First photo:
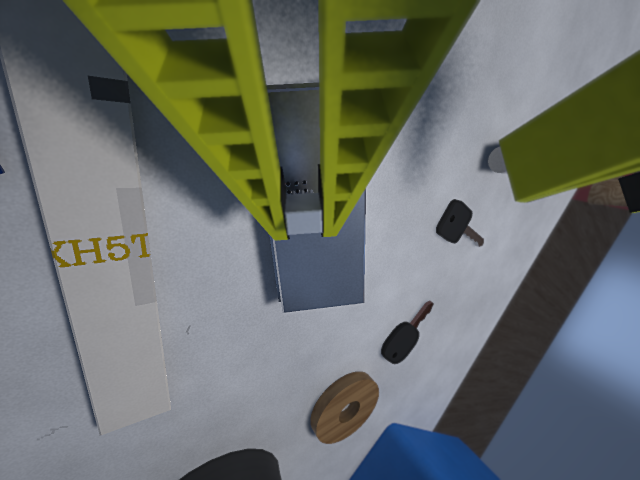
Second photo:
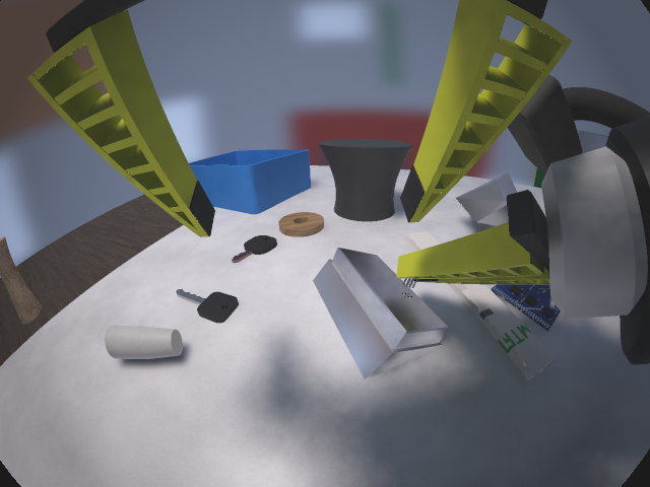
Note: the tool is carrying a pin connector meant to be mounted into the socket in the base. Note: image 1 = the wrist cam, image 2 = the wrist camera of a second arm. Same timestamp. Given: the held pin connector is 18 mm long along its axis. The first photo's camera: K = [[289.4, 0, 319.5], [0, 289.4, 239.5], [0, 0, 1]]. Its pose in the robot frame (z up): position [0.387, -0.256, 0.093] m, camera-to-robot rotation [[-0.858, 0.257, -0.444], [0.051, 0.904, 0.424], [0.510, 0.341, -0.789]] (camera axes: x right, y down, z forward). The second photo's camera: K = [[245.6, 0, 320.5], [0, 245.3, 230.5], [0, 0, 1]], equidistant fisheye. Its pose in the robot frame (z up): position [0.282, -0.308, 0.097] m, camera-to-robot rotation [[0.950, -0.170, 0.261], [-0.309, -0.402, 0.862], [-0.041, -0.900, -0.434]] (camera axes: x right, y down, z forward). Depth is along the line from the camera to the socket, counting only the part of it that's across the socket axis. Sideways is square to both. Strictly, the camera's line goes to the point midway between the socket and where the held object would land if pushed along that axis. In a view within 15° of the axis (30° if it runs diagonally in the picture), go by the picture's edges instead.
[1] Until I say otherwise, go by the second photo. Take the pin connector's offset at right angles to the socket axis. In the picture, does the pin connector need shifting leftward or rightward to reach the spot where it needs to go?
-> It needs shifting rightward.
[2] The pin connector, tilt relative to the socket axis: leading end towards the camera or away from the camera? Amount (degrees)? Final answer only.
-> 6° towards
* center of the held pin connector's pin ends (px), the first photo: [303, 195]
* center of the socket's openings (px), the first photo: [296, 187]
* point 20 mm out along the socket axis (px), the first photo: [301, 208]
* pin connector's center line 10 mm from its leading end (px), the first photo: [303, 209]
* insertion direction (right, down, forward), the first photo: [-0.12, -0.42, 0.90]
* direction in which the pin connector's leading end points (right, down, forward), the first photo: [-0.06, -0.50, 0.86]
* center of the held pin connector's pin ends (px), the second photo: [408, 286]
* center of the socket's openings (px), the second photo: [407, 295]
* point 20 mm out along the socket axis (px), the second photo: [425, 262]
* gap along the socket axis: 4.8 mm
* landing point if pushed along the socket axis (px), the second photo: [403, 293]
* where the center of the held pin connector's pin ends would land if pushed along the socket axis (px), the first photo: [301, 191]
